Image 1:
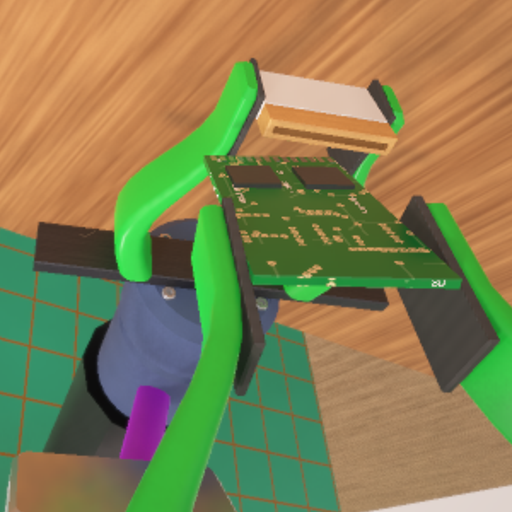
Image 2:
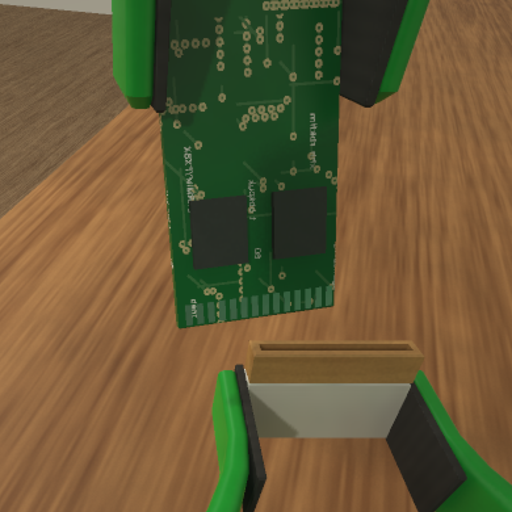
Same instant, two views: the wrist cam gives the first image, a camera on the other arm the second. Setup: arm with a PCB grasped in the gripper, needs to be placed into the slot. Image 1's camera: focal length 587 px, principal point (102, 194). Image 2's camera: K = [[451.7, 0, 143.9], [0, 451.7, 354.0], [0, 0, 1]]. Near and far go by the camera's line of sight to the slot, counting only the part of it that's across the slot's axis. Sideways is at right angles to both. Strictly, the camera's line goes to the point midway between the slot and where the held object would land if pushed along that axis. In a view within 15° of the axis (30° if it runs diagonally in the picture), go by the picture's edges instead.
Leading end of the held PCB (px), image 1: (266, 159)
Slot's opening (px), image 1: (331, 138)
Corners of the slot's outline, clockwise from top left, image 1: (274, 126), (389, 144), (385, 150), (271, 133)
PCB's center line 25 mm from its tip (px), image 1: (296, 200)
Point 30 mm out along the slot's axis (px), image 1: (374, 226)
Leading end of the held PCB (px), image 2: (256, 316)
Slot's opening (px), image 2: (335, 347)
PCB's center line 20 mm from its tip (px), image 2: (253, 199)
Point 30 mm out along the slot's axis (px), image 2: (385, 192)
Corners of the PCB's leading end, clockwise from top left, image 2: (176, 327), (329, 305), (334, 306), (178, 329)
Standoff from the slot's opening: 0.009 m
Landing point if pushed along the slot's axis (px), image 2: (249, 355)
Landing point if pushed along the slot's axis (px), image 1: (259, 136)

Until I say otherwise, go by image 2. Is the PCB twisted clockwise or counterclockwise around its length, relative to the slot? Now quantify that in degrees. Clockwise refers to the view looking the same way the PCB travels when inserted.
11 deg counterclockwise

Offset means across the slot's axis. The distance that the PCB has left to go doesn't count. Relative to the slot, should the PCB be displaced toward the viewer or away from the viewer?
Away from the viewer

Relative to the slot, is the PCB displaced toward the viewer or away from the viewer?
Toward the viewer

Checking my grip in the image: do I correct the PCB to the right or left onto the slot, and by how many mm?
Right, 15 mm

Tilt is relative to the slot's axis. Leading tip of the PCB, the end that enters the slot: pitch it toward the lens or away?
Away

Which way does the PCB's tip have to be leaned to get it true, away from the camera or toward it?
Away

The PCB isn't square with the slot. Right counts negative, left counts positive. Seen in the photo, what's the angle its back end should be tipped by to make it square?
-13°

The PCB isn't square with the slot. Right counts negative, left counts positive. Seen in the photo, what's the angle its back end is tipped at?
13°
